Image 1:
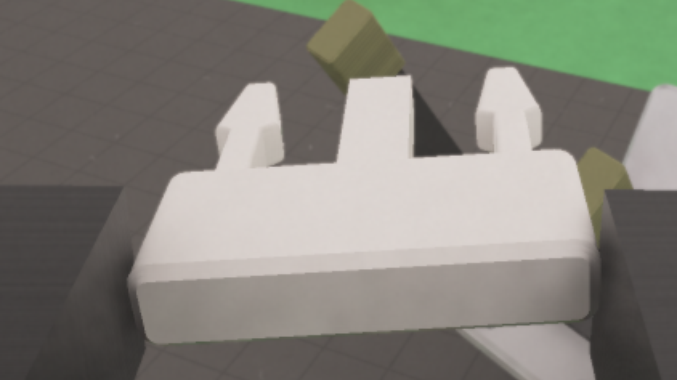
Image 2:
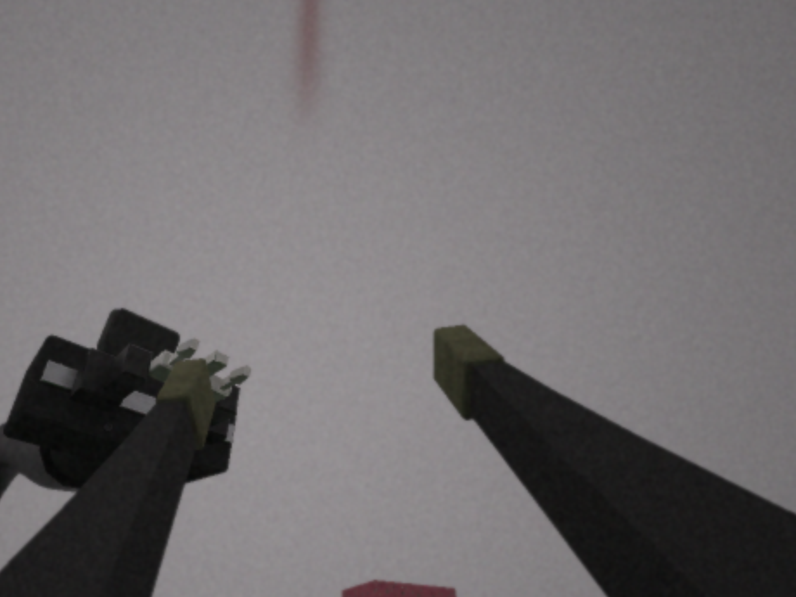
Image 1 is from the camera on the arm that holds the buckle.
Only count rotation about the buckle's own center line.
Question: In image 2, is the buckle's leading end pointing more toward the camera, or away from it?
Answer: Toward

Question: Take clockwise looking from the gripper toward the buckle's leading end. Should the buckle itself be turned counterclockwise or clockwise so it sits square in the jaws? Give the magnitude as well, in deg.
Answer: Clockwise, 4°

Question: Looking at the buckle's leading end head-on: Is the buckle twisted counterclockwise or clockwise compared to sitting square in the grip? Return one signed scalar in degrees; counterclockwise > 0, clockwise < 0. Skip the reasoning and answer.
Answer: -4
